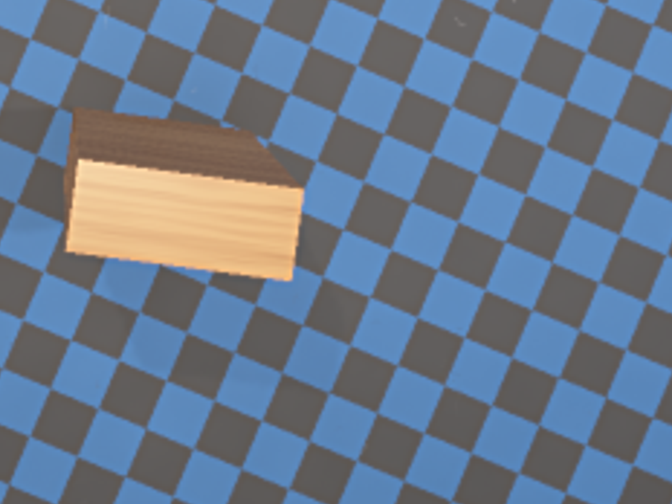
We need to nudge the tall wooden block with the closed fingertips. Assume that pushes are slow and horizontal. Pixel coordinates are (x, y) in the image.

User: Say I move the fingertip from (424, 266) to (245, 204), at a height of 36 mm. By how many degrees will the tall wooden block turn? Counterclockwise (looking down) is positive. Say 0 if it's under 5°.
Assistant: 0
